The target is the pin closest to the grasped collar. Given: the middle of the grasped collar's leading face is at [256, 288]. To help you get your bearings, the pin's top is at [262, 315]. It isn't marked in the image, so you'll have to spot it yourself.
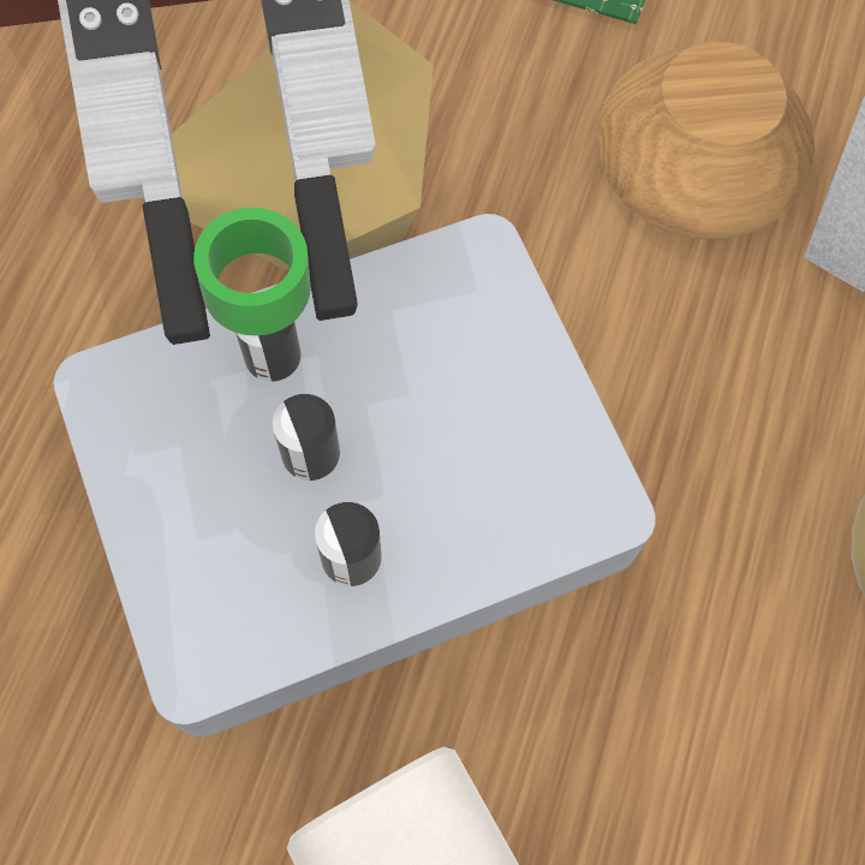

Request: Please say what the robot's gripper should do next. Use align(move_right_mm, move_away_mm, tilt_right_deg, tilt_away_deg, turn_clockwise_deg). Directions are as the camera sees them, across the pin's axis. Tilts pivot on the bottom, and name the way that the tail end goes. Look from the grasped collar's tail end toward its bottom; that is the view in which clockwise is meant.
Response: align(-0.3, -6.4, -2, 0, 0)
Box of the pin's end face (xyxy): [240, 296, 283, 335]
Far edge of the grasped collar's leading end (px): [245, 242]
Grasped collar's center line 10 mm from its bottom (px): [252, 266]
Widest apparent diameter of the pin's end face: 43 px
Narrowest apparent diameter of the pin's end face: 38 px
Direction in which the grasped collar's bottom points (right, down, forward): [-0.05, 0.37, 0.93]
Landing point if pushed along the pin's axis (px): [257, 291]
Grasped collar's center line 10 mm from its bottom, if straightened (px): [251, 266]
